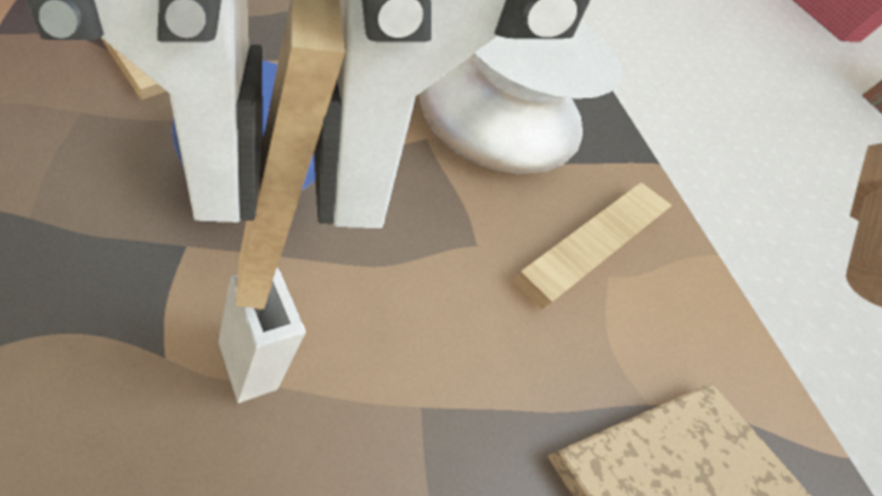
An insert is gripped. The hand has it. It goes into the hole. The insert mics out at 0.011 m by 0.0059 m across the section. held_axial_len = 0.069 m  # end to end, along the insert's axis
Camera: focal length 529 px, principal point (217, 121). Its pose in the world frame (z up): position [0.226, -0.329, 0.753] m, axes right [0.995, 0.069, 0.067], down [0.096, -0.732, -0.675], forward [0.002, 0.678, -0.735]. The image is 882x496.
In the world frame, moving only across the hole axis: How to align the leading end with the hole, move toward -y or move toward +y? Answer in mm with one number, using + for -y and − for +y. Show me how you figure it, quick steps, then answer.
Move to the right ≈ 4.4 mm, along [0.97, -0.24, 0.00]
Move further from the camera ≈ -1.6 mm, along [0.24, 0.97, 0.00]
y: 4.4 × -0.24 + -1.6 × 0.97 = -2.6 mm
So: 2.6
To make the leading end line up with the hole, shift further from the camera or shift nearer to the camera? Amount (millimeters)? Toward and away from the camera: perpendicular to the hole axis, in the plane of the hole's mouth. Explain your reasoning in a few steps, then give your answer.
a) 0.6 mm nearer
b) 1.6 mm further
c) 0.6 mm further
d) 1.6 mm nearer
Leading end at (251, 282), hole at (267, 302)
Gap along the axis ≈ 3.3 mm
Pushed straight in, it lands at (249, 289)
Its miss has a component of 6.9 px further from the camera
Scale that way ≈ 4.32 px/mm
Offset = 6.9 / 4.32 = 1.6 mm
So: d
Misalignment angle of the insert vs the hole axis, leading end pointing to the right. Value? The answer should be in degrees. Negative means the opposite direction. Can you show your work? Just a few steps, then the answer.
Leading end at (251, 282)
50 mm back along its center line: (290, 127)
If it were straight, that would be at (290, 127)
The difference has a component of 0.0 px to the right
At about 6.95 px/mm, that's 0.0 / 6.95 = 0.0 mm
Its top leans asin(0.0 / 50) = 0° that way
So: 0
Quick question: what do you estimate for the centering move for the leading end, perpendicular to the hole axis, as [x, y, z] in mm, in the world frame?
[3.9, -2.6, 0.0]
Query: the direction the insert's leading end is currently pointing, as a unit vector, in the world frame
[0.00, 0.00, -1.00]
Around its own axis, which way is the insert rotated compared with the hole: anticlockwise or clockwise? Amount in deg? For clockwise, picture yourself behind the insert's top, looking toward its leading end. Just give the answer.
Clockwise, 24°
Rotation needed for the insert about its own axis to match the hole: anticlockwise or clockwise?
Anticlockwise
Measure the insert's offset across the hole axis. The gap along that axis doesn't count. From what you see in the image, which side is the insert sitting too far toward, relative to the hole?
The left
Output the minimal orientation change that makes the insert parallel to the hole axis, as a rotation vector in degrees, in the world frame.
[0, 0, 0]
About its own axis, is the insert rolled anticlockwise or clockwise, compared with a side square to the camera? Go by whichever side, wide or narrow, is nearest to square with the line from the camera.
Anticlockwise
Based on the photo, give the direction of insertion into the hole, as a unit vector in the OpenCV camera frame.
[-0.07, 0.67, 0.74]
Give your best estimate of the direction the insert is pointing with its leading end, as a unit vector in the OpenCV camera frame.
[-0.07, 0.67, 0.74]
